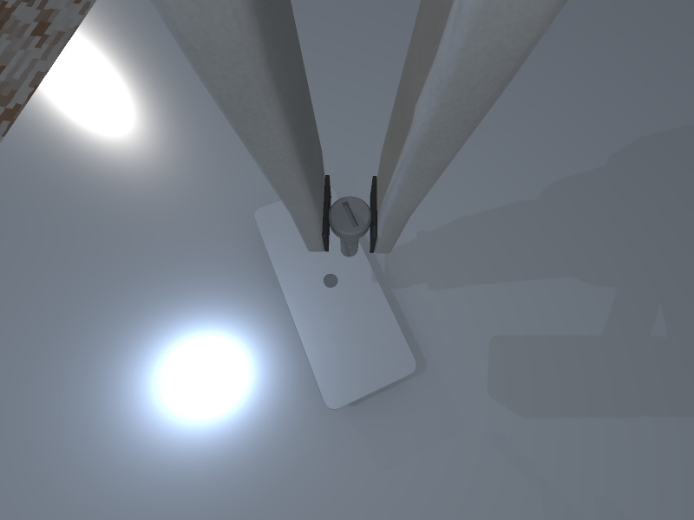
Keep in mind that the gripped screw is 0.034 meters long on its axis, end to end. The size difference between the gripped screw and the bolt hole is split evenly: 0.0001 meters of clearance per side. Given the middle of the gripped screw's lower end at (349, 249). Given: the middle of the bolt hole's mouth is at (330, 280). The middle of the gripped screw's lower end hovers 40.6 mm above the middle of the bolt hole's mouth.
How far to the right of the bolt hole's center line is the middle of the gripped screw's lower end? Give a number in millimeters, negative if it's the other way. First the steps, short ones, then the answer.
Lower end at (349, 249), bolt hole at (330, 280)
Gap along the axis ≈ 40.6 mm
Pushed straight in, it lands at (344, 274)
Its miss has a component of 13.4 px right
Scale that way ≈ 1.77 px/mm
Offset = 13.4 / 1.77 = 7.6 mm
Final answer: +7.6
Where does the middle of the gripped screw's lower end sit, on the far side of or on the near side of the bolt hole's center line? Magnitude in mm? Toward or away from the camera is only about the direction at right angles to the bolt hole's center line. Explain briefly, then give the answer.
Lower end at (349, 249), bolt hole at (330, 280)
Gap along the axis ≈ 40.6 mm
Pushed straight in, it lands at (344, 274)
Its miss has a component of 7.5 px to the far side
Scale that way ≈ 1.7 px/mm
Offset = 7.5 / 1.7 = 4.4 mm
Final answer: far side, 4.4 mm
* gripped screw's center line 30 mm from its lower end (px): (350, 219)
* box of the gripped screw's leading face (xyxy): [340, 241, 357, 257]
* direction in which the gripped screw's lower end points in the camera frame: [0.00, 0.33, 0.94]
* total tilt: 3°
